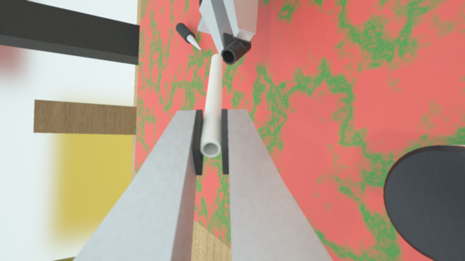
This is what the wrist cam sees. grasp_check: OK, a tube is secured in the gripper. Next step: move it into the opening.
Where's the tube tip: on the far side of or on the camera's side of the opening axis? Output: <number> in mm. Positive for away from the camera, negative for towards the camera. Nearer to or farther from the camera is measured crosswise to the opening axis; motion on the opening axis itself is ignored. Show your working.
Leading end at x=217, y=59, opening at x=228, y=56
Gap along the axis ≈ 13.8 mm
Pushed straight in, it lands at x=228, y=50
Its miss has a component of 3.5 px towards the camera
Scale that way ≈ 1.14 px/mm
Offset = 3.5 / 1.14 = 3.1 mm
So: -3.1
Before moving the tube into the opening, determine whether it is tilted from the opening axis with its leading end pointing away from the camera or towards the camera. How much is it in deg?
32° away
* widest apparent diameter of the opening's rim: 14 px
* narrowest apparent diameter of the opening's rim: 10 px
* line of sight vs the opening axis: 41°
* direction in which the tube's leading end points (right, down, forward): [-0.03, -0.51, 0.86]
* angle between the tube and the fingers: 10°
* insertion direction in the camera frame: [0.51, -0.58, 0.64]
